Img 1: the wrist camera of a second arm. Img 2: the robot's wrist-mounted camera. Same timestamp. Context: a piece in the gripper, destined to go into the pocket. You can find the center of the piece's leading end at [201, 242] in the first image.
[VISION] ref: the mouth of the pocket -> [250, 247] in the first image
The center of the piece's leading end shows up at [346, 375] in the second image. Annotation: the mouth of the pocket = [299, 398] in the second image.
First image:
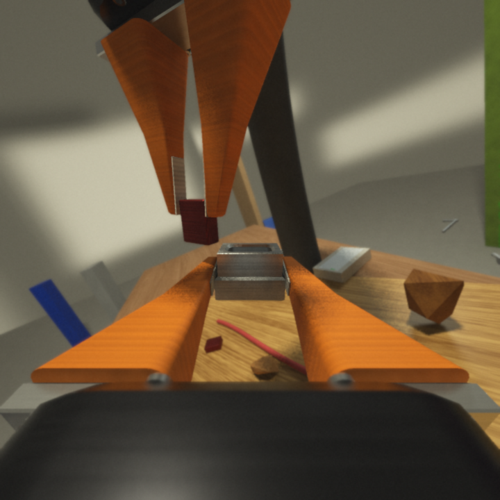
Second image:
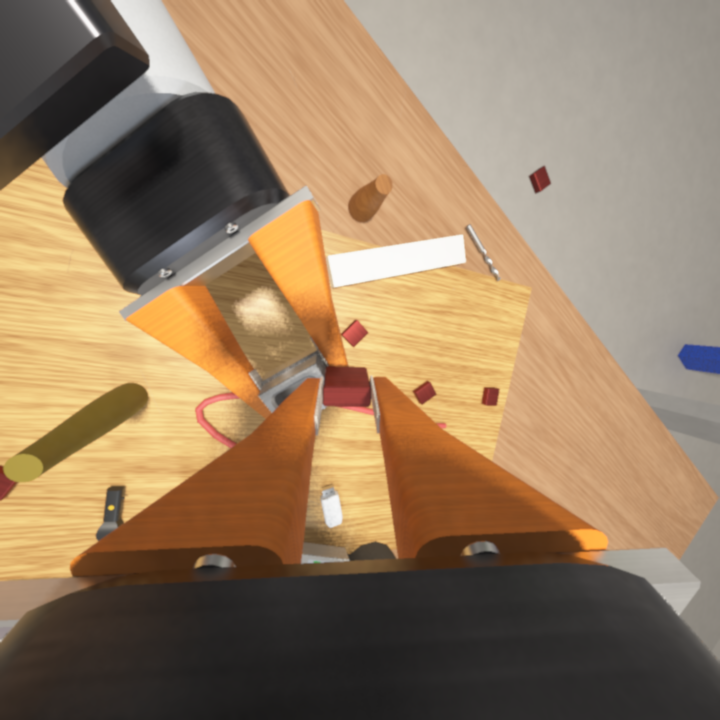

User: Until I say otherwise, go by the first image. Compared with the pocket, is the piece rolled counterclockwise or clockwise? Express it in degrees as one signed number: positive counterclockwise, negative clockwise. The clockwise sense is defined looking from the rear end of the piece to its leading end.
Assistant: -33
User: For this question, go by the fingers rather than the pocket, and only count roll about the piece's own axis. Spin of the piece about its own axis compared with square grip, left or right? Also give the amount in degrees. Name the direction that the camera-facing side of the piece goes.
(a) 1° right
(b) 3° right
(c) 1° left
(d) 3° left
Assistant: d
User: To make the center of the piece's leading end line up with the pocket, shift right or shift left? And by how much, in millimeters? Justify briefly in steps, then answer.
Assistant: Leading end at [201, 242], pocket at [250, 247]
Gap along the axis ≈ 3.1 mm
Pushed straight in, it lands at [201, 247]
Its miss has a component of 48.3 px left
Scale that way ≈ 1.92 px/mm
Offset = 48.3 / 1.92 = 25.2 mm
=> Right, 25.2 mm
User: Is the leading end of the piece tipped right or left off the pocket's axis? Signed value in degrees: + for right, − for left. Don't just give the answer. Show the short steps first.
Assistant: Leading end at [201, 242]
20 mm back along its center line: [197, 202]
If it were straight, that would be at [198, 202]
The difference has a component of 1.5 px left
At about 2.07 px/mm, that's 1.5 / 2.07 = 0.7 mm
Its rear end leans asin(0.7 / 20) = 2° that way, so its leading end points right
=> 2
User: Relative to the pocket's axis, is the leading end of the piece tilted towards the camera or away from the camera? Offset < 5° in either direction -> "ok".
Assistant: ok
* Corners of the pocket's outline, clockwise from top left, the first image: [229, 244], [270, 244], [273, 251], [226, 251]
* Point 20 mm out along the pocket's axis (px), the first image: [250, 208]
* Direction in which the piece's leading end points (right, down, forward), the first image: [0.03, 0.96, 0.28]
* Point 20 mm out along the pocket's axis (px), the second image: [292, 422]
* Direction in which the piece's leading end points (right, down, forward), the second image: [-0.06, -0.34, 0.94]
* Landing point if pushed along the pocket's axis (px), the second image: [345, 372]
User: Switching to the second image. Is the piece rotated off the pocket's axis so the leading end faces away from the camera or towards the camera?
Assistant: Away
